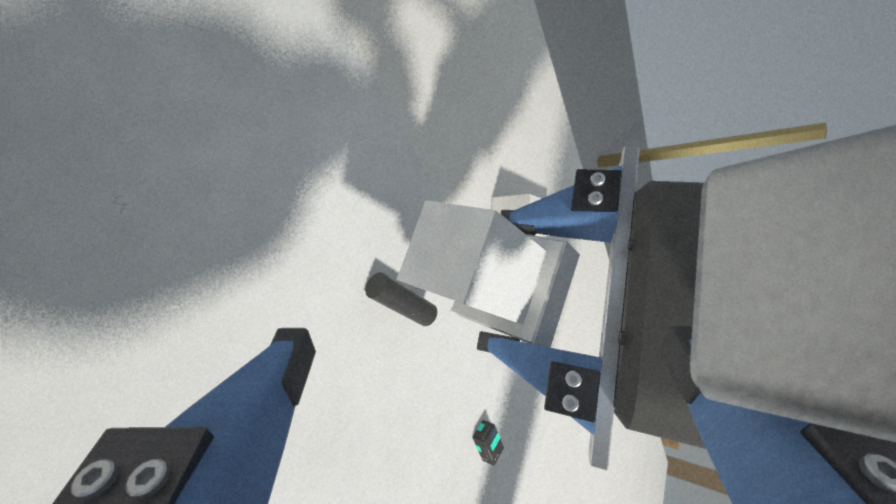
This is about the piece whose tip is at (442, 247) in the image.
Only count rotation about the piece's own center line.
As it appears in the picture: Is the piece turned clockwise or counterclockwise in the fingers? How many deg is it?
Clockwise, 10 deg

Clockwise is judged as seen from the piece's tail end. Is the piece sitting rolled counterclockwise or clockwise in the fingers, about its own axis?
Counterclockwise

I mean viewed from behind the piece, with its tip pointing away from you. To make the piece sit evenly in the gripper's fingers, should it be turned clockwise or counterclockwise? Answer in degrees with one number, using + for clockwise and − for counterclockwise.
+10

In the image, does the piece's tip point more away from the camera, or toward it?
Toward
